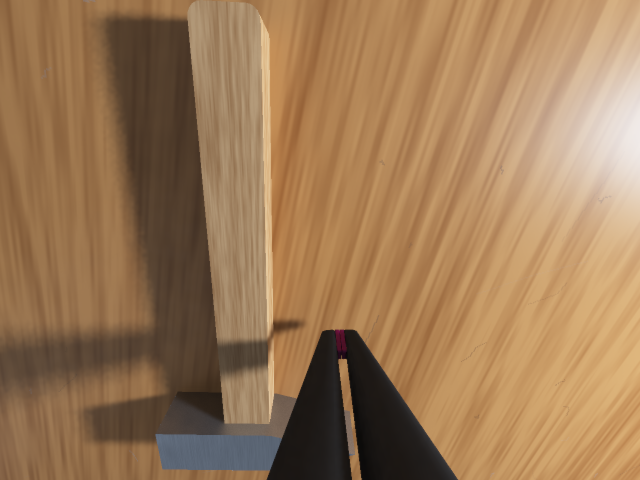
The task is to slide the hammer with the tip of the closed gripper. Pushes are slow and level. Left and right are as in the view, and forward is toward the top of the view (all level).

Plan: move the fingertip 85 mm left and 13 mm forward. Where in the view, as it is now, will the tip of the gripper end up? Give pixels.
(145, 310)

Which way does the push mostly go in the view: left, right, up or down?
left

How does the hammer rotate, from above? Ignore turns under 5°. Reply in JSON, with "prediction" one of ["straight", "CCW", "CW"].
{"prediction": "CCW"}
